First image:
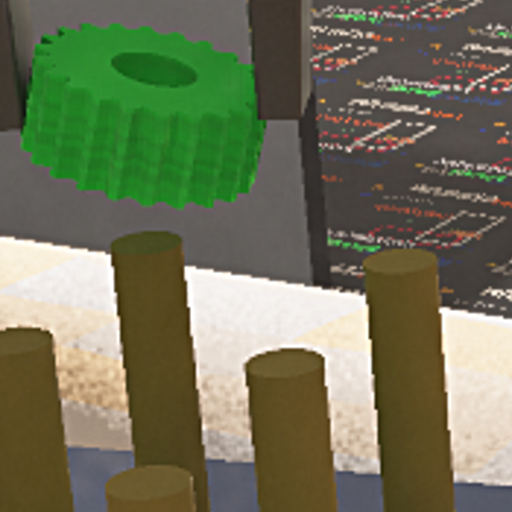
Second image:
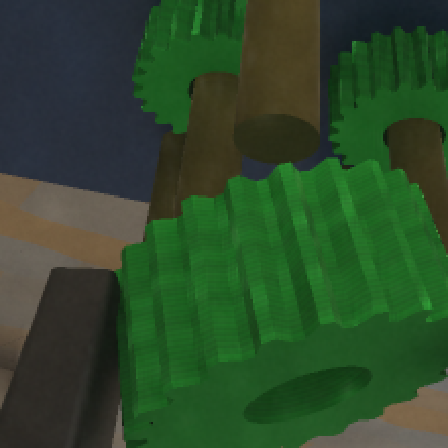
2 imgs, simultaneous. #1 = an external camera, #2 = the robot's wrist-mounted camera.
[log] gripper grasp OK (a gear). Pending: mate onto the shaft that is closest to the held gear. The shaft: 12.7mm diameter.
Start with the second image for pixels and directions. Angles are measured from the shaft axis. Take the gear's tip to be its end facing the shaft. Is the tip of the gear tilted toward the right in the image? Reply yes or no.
no
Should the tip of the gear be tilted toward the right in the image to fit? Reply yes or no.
yes
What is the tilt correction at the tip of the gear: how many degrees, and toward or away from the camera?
2° away from the camera
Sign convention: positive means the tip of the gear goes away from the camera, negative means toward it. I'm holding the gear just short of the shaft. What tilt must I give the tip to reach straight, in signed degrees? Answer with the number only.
2
